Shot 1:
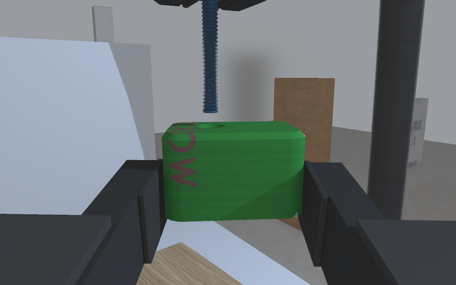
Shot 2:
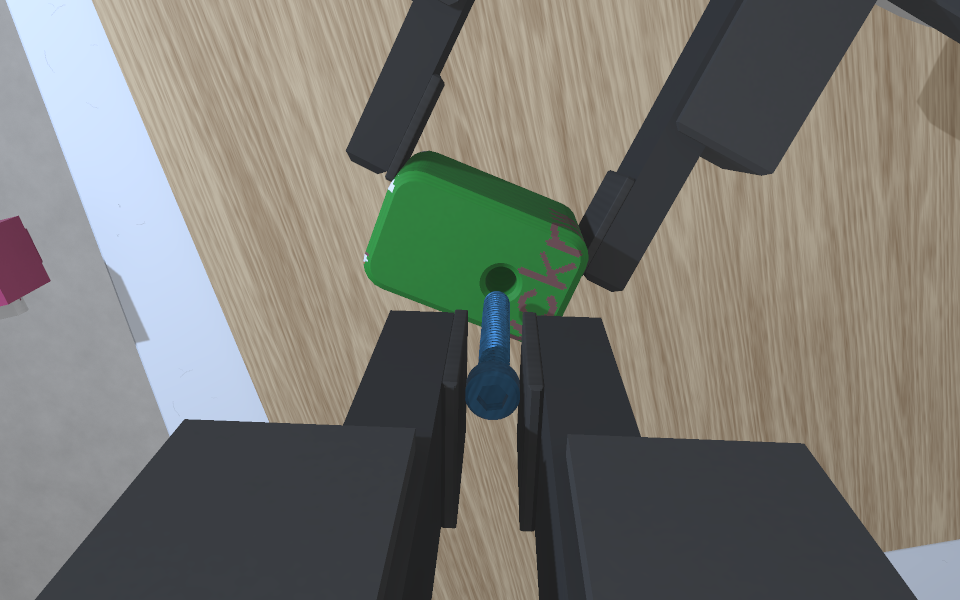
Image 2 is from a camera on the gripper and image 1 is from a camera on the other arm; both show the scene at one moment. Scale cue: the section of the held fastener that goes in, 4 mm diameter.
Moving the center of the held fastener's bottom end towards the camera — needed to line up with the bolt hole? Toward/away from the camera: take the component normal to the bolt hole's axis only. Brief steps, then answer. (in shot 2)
Shot 2: tip at (496, 302), bolt hole at (501, 283)
Shot 1: tip at (210, 112), bolt hole at (211, 126)
Let g be the gap along the axis, d the offset away from shot 2's camera, and s the offset to the right in shot 2
s ≈ -0.6 mm
In shot 2 it looks 2.9 mm out along the axis: 0.34 g + 0.94 d + 0.01 s = 2.9
In shot 1 it looks 3.4 mm out along the axis: 0.99 g + 0.14 d - 0.06 s = 3.4
Solving: g = 3.1 mm, d = 2.0 mm
Final answer: yes

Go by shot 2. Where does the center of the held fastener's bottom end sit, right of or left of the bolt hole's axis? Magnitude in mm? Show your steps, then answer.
Tip at (496, 302), bolt hole at (501, 283)
Gap along the axis ≈ 3.1 mm
Pushed straight in, it lands at (497, 295)
Its miss has a component of 3.7 px left
Scale that way ≈ 6.48 px/mm
Offset = 3.7 / 6.48 = 0.6 mm
Final answer: left, 0.6 mm

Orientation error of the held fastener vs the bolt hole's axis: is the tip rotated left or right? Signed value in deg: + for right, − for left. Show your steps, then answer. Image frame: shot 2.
Tip at (496, 302)
20 mm back along its center line: (494, 360)
If it were straight, that would be at (495, 361)
The difference has a component of 0.9 px left
At about 8.09 px/mm, that's 0.9 / 8.09 = 0.1 mm
Its rear end leans asin(0.1 / 20) = 0° that way
Final answer: 0
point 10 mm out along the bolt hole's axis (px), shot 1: (211, 84)
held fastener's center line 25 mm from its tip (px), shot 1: (209, 5)
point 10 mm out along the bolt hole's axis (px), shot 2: (500, 307)
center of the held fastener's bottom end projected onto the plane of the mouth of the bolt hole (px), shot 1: (210, 124)
